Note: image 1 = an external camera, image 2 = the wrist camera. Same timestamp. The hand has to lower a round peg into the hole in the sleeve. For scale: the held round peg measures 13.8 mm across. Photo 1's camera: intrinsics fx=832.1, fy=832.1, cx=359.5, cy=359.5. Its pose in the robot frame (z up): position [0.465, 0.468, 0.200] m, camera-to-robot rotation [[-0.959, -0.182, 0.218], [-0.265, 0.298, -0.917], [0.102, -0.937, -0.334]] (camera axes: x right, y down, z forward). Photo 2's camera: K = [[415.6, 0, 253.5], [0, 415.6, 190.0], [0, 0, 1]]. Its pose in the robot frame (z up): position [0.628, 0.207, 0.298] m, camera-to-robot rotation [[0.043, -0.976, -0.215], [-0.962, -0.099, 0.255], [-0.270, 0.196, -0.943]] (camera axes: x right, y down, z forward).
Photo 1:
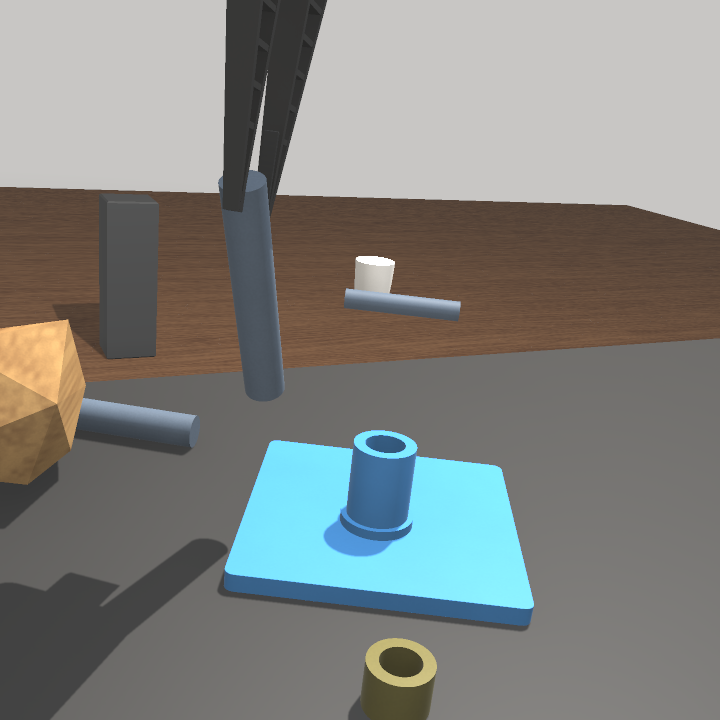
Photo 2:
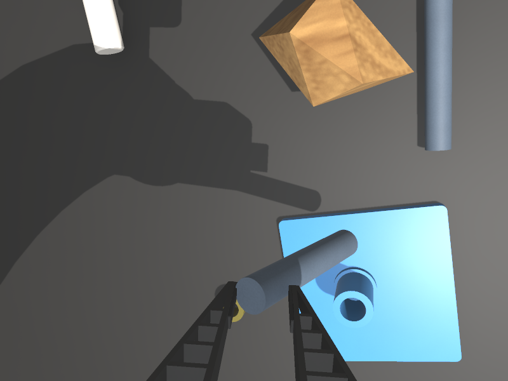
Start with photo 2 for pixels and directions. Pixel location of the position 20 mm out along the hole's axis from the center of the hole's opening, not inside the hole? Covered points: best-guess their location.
(351, 327)

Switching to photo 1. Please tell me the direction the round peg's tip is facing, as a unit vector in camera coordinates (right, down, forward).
[0.01, 0.77, 0.64]

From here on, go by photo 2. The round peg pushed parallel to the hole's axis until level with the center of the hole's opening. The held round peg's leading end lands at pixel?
(346, 234)

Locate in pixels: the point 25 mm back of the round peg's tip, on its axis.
(322, 255)

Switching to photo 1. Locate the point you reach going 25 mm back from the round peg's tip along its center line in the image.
(258, 331)

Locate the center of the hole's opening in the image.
(385, 443)

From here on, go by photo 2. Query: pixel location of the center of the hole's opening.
(352, 309)

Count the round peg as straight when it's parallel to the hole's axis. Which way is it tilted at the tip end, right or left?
right

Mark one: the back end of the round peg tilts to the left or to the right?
left

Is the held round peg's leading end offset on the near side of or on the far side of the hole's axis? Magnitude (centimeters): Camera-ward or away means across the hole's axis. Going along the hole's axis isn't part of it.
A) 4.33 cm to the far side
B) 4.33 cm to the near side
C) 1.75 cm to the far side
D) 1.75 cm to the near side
B

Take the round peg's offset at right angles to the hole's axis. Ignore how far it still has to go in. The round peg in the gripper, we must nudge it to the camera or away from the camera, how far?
Away from the camera, 43.3 mm.

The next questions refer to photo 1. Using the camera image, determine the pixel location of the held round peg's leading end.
(264, 388)

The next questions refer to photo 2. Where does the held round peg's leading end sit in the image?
(345, 242)

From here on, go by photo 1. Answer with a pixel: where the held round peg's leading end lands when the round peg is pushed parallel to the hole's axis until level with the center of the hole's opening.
(262, 426)

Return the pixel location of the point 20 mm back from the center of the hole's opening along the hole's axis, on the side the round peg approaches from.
(392, 391)

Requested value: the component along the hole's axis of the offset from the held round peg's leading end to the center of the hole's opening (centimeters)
1.48
